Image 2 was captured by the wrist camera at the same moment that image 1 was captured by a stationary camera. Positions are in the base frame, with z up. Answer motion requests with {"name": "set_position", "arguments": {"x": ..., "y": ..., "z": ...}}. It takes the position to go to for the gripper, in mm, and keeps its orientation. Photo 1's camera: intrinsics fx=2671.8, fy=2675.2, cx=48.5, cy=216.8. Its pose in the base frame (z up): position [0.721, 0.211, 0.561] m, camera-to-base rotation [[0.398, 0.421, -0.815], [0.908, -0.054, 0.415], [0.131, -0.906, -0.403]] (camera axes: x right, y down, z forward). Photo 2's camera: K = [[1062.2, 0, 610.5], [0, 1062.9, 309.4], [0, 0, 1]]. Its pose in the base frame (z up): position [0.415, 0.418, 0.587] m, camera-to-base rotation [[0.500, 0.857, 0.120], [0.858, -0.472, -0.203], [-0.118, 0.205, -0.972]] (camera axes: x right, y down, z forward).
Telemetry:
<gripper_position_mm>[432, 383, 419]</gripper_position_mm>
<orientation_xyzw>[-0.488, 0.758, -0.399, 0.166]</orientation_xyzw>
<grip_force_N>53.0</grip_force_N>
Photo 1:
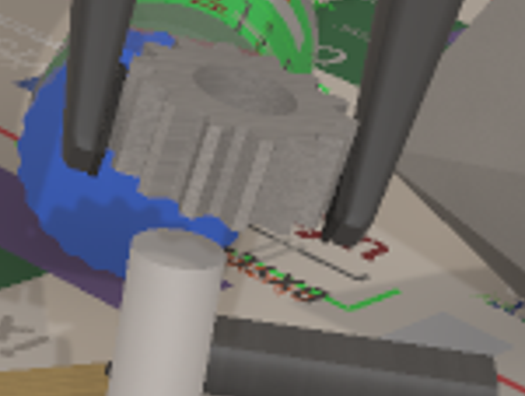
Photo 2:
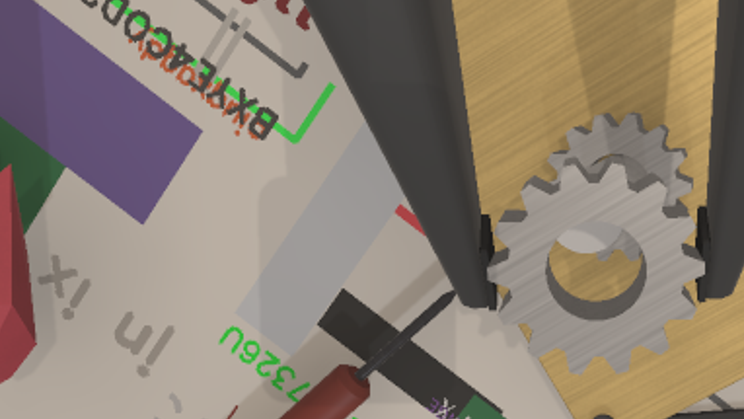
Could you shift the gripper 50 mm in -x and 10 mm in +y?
{"name": "set_position", "arguments": {"x": 382, "y": 393, "z": 419}}
